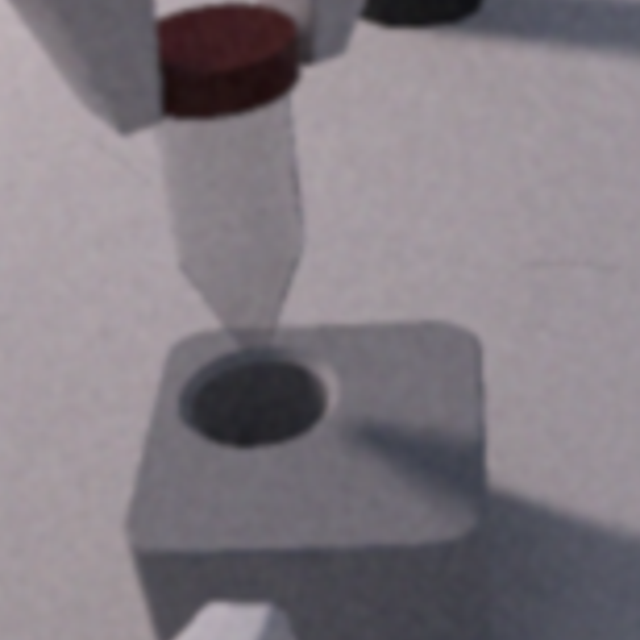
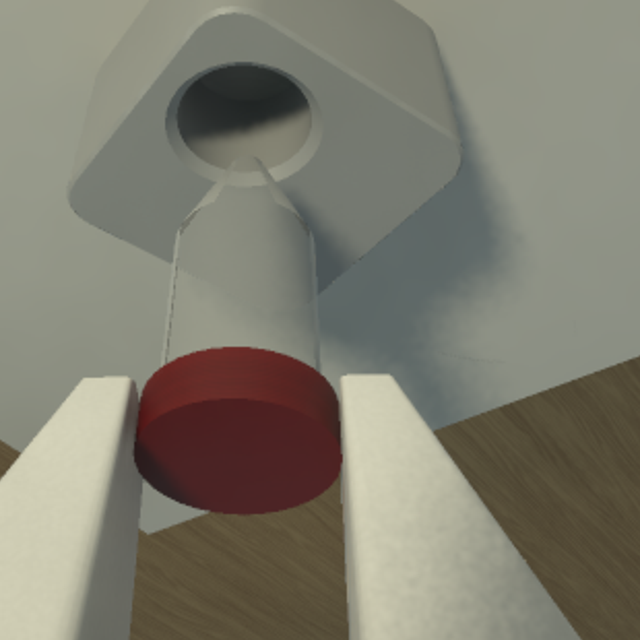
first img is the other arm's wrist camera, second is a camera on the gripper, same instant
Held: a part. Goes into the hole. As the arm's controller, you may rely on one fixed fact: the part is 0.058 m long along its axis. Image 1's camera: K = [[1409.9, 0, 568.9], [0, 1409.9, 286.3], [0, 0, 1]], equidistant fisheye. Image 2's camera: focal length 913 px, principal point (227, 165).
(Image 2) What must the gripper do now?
It's lined up and straight, so push it straight in.
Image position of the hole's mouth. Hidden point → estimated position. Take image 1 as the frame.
(258, 394)
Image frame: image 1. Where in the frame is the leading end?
(254, 342)
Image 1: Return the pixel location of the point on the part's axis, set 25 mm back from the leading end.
(236, 220)
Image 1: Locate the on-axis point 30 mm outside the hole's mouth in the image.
(235, 254)
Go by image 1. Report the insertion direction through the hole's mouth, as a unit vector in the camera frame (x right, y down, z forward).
[0.00, 0.83, 0.56]
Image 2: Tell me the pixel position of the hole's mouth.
(243, 127)
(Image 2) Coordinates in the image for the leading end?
(247, 167)
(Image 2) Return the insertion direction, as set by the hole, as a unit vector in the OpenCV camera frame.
[0.04, -0.65, 0.76]
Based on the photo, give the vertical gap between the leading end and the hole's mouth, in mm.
11
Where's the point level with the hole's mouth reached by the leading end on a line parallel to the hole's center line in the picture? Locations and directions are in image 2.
(248, 128)
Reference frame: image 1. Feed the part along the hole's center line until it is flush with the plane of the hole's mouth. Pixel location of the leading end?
(262, 392)
